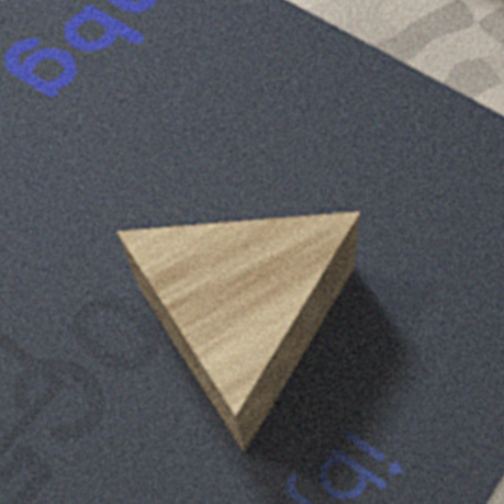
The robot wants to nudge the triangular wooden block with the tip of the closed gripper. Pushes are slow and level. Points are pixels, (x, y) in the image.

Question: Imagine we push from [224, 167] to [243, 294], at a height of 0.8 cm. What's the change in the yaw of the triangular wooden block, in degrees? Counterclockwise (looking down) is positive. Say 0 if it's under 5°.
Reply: 0

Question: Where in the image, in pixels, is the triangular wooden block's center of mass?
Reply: [242, 307]

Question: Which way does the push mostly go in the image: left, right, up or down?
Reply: down
